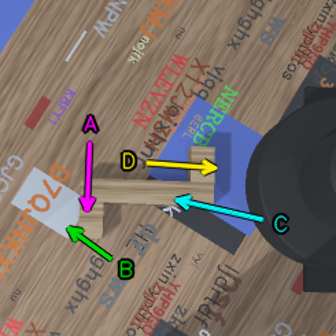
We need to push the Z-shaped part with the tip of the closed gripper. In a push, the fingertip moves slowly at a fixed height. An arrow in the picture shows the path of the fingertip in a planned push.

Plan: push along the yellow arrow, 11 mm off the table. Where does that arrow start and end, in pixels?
From (148, 163) to (214, 168)

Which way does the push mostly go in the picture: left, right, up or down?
right

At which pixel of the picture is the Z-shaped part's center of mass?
(146, 193)

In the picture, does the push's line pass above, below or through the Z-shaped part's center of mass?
Above it

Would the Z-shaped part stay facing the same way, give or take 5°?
No.
